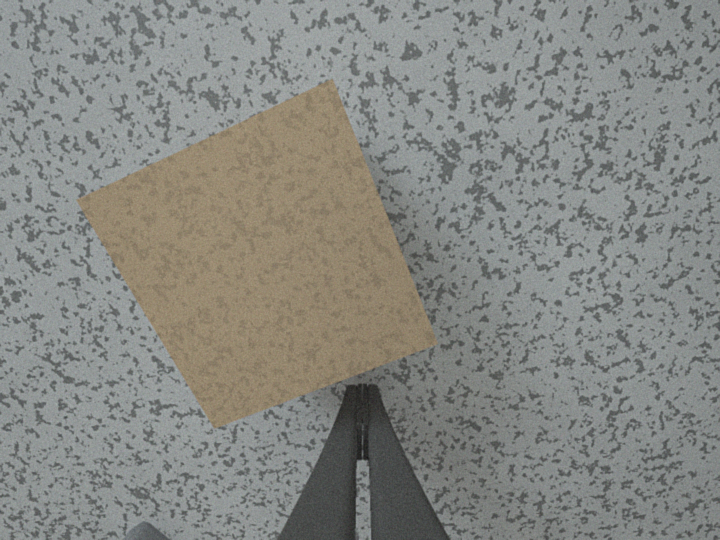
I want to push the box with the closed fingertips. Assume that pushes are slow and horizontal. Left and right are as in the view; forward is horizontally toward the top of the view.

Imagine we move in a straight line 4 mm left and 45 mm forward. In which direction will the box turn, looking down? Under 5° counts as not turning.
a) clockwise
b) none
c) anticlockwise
c

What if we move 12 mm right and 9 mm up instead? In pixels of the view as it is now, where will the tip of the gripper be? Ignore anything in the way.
[390, 411]

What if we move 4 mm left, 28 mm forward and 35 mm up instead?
[350, 389]
